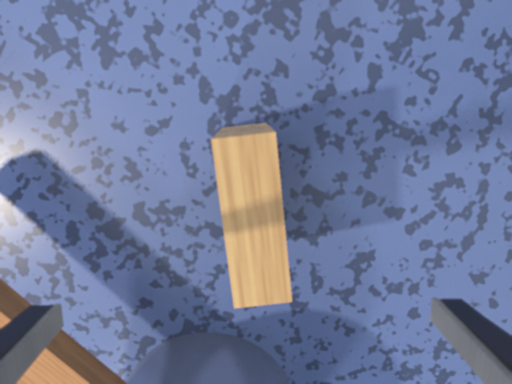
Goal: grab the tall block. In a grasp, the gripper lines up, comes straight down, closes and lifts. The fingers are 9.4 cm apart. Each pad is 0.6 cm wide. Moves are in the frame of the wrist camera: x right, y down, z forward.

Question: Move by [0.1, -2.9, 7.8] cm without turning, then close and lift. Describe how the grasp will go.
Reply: It's held firmly, and lifts cleanly.
